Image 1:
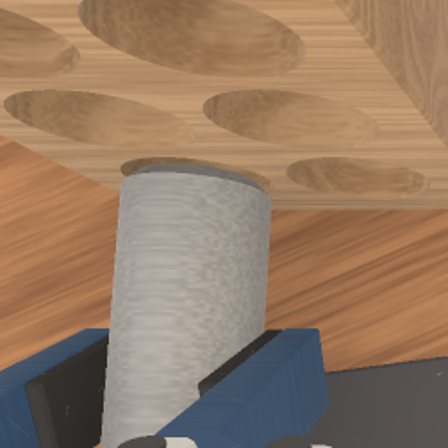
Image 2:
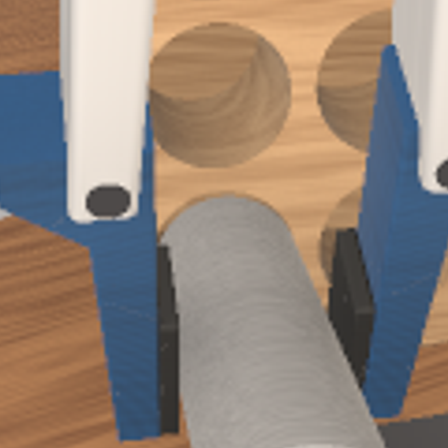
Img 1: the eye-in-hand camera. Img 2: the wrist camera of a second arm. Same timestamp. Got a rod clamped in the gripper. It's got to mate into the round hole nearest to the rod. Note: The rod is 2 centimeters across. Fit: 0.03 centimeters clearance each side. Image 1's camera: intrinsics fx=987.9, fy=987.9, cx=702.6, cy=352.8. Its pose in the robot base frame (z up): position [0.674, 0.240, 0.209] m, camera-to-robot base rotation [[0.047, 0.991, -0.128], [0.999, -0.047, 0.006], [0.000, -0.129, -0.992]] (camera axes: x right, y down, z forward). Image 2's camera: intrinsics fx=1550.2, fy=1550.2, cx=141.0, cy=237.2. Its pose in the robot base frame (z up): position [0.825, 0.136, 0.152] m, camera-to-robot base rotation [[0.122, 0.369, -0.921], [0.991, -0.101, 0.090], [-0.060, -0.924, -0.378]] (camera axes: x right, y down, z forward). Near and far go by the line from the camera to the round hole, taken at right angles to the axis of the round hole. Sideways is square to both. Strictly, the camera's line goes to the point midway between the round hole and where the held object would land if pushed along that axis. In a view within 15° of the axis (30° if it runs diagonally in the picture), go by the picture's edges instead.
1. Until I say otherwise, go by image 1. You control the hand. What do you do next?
It's lined up and straight, so slide it straight in.
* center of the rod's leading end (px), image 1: (199,180)
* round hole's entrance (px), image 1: (200,179)
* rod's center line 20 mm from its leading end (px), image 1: (190,312)
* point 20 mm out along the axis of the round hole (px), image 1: (191,311)
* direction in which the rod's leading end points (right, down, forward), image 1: [0.00, -0.99, 0.13]
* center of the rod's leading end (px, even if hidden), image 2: (224,258)
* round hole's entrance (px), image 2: (223,259)
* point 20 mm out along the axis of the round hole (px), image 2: (242,319)
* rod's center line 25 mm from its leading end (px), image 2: (248,334)
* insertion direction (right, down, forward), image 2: [-0.07, -0.37, 0.92]
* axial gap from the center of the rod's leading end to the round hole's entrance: 0.2 mm
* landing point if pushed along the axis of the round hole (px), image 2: (224,257)
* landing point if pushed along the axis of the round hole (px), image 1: (199,179)
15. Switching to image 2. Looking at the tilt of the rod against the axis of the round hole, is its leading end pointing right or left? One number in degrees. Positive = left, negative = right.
0
